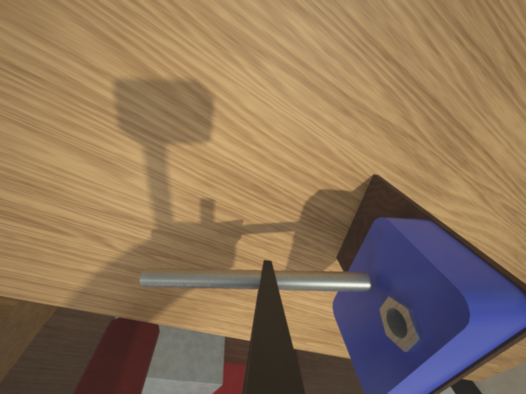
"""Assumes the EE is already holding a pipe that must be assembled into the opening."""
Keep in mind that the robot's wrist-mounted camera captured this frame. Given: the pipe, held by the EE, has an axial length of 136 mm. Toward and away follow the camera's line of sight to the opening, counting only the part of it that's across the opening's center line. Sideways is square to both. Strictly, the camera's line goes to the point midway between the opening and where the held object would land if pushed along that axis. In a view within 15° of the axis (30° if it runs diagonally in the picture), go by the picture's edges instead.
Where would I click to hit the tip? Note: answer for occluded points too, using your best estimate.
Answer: [366, 281]

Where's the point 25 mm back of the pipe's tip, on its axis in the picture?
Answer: [323, 280]

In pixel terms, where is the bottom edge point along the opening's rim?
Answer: [400, 338]

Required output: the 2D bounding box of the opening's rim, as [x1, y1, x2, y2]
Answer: [386, 307, 407, 338]

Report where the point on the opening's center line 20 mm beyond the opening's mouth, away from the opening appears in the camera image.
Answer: [359, 324]

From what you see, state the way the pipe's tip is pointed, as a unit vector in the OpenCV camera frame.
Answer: [1.00, 0.00, -0.05]

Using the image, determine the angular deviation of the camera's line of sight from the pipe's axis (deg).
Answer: 68.0

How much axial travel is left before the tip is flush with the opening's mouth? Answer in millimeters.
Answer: 3.2 mm

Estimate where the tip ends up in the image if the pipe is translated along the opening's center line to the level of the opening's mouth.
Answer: [371, 281]

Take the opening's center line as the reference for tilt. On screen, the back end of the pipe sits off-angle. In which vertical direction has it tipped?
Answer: Up

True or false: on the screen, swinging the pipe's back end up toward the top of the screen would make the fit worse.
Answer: True

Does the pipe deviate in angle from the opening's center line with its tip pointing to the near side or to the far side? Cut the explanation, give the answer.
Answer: Near side

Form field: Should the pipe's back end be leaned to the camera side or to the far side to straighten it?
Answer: The back end should be leaned 12.4° to the camera side.

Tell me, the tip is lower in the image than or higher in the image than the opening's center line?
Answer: Higher

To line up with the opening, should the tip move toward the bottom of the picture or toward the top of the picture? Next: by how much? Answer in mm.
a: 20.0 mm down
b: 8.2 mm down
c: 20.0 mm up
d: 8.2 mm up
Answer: a

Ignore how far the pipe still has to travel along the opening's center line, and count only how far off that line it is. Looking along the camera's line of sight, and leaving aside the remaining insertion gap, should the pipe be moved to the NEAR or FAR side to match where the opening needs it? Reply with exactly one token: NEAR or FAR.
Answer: NEAR
